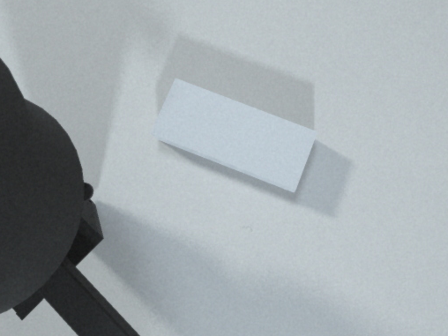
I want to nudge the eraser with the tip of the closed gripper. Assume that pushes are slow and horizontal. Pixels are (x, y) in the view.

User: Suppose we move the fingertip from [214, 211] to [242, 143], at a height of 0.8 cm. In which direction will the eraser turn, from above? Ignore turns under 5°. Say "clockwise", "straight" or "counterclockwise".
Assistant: counterclockwise
